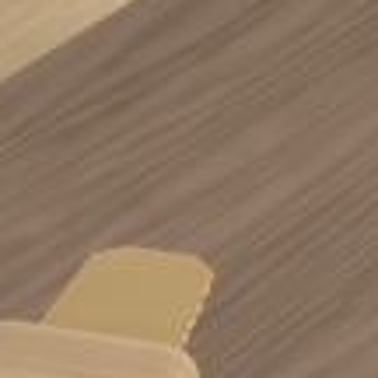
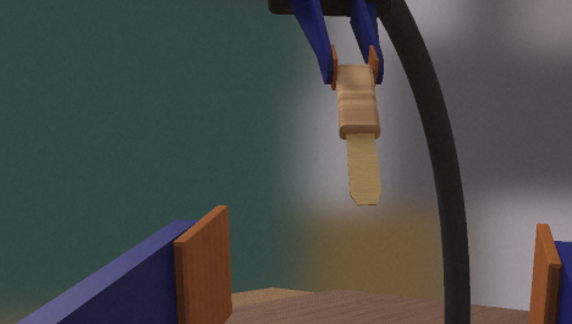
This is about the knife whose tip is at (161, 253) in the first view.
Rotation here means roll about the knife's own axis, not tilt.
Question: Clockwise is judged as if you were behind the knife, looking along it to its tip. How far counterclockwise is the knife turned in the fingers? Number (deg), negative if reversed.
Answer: -4
